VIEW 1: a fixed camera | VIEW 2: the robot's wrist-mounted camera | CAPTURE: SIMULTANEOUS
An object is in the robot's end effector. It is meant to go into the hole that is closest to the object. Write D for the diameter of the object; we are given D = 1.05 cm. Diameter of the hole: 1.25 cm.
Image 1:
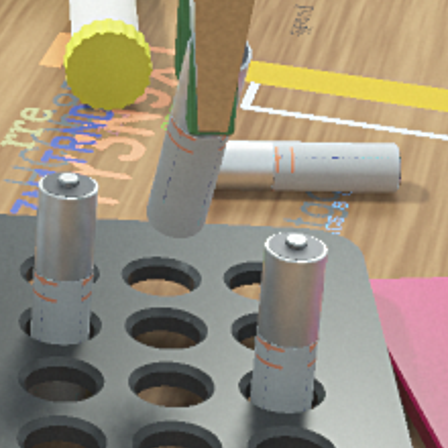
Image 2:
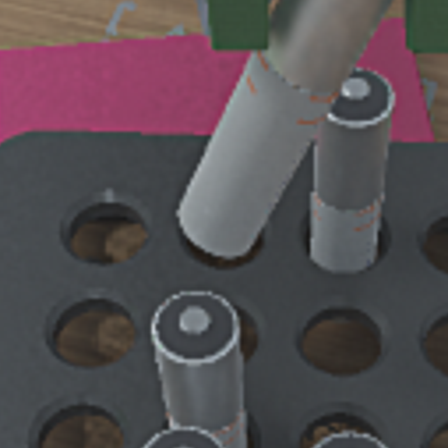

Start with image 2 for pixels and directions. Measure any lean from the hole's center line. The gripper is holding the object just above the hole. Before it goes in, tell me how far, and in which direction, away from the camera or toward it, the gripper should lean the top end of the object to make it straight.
1.6 degrees, toward the camera

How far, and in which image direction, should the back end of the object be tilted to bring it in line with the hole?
24.4° to the left

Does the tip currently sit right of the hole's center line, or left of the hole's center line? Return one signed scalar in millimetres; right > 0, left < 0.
1.0
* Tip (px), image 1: (175, 215)
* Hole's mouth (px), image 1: (166, 328)
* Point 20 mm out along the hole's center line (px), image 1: (174, 228)
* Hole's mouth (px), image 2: (218, 331)
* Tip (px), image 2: (215, 226)
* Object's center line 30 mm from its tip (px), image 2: (314, 38)
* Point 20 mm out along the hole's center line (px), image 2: (209, 242)
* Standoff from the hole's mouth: 23.1 mm
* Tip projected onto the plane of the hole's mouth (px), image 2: (224, 331)
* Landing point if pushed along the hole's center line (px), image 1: (166, 330)

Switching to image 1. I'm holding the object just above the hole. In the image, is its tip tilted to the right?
No
